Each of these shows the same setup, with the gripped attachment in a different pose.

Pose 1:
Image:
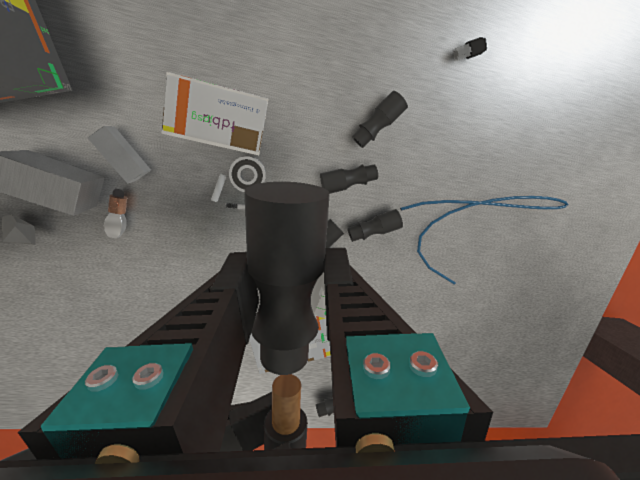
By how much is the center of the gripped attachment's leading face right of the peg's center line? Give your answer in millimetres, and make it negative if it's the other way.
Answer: -1.1
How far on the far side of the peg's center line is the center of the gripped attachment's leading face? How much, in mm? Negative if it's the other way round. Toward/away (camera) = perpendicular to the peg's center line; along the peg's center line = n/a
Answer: -1.5
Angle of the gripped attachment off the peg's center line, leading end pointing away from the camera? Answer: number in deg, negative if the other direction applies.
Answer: 0
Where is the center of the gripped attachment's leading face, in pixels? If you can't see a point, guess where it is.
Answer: [284, 356]

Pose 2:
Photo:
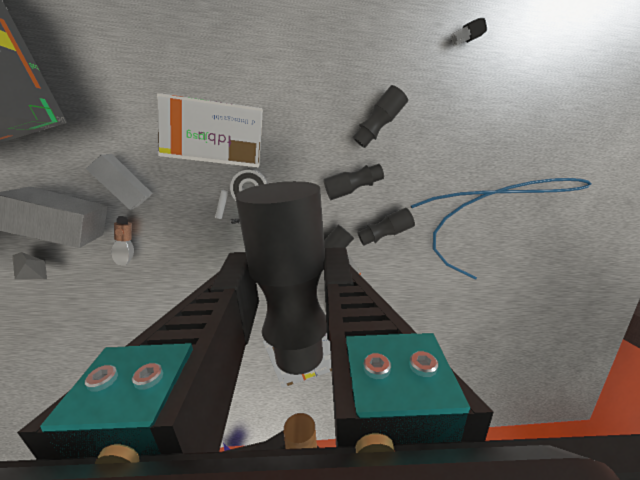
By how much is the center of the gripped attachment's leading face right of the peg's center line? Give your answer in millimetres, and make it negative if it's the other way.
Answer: 2.4
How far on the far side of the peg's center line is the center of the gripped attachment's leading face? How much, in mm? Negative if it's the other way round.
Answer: 12.4
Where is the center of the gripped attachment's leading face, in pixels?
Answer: [299, 356]

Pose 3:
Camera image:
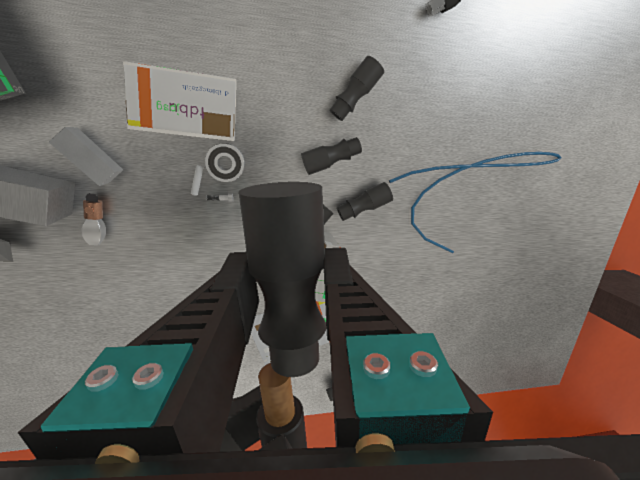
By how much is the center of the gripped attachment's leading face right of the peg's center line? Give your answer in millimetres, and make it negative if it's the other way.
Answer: 8.0
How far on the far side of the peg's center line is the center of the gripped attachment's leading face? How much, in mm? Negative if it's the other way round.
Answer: 1.5
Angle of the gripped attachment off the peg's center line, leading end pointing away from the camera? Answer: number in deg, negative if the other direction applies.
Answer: -5
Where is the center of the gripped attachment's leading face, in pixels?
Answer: [295, 359]

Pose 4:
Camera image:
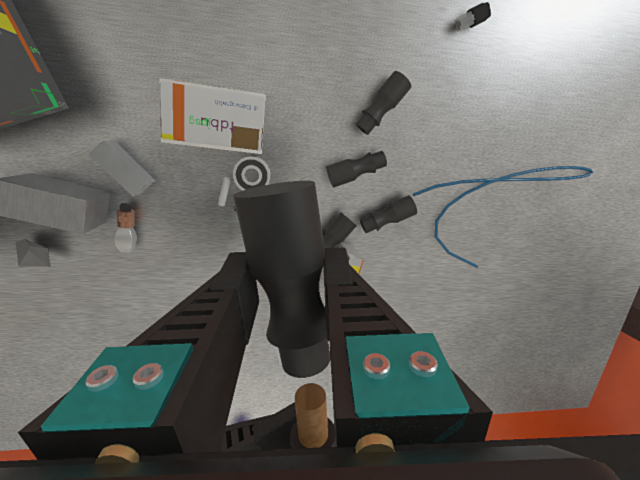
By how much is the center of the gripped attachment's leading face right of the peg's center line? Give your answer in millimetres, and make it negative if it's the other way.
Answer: -0.3
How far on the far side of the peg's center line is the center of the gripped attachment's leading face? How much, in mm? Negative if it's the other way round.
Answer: 4.5
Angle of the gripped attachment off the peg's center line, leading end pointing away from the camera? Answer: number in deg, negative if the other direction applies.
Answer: -7
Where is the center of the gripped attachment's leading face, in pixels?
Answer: [306, 360]

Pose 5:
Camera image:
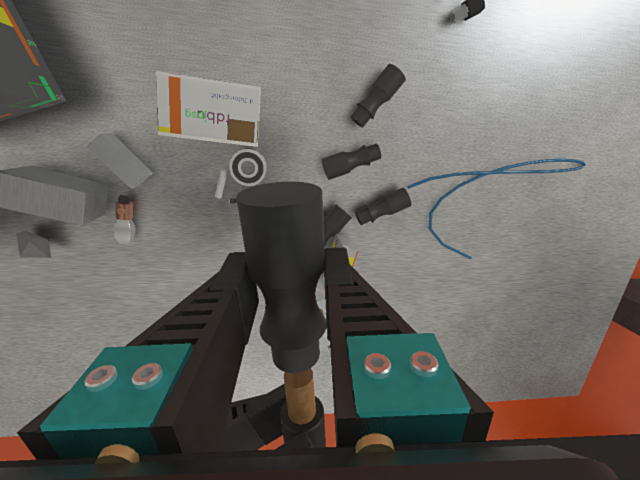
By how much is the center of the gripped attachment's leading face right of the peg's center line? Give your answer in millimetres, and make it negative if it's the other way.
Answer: 0.0
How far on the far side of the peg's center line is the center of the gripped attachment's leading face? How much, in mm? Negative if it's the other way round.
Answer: 0.0
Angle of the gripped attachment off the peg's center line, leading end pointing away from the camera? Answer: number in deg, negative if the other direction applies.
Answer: 0
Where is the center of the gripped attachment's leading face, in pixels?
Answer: [296, 354]

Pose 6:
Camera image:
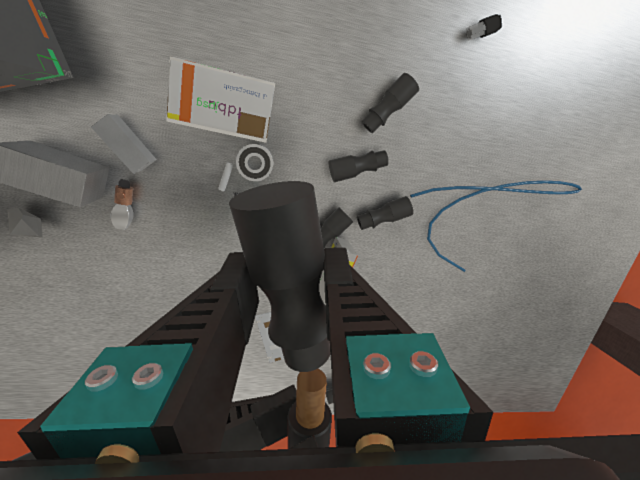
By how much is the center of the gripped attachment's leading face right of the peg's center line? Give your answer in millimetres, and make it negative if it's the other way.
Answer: -2.0
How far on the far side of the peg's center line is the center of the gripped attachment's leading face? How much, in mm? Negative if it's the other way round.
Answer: 1.7
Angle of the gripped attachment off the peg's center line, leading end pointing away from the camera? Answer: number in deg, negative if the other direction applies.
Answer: 1
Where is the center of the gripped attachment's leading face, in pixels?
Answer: [307, 353]

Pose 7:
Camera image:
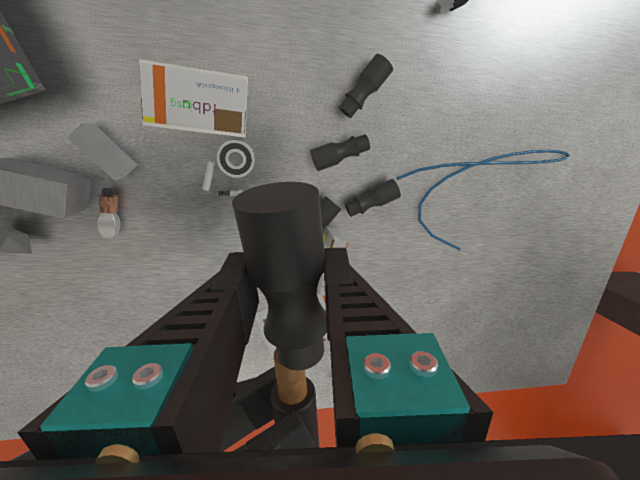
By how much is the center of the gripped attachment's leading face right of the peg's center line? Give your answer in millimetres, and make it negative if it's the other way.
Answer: 4.8
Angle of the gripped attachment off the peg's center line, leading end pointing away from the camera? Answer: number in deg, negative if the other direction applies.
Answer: 3
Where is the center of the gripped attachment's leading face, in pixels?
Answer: [301, 351]

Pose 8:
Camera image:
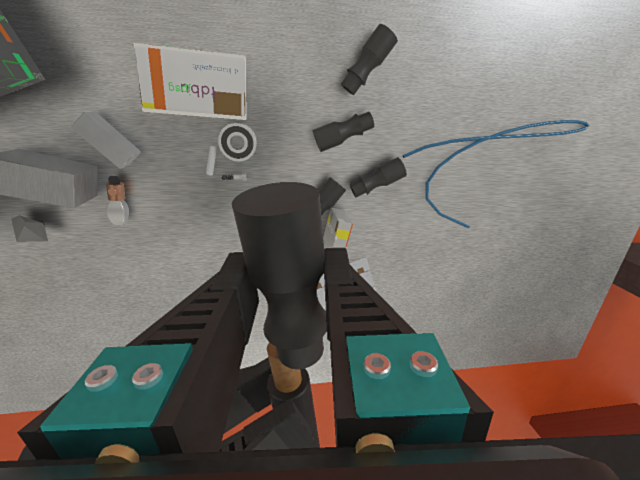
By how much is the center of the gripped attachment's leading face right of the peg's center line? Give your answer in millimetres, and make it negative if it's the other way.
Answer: 7.0
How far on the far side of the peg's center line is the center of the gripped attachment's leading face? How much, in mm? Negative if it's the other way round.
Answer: -5.3
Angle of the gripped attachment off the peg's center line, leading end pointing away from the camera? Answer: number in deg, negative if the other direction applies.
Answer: 0
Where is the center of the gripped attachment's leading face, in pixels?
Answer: [300, 349]
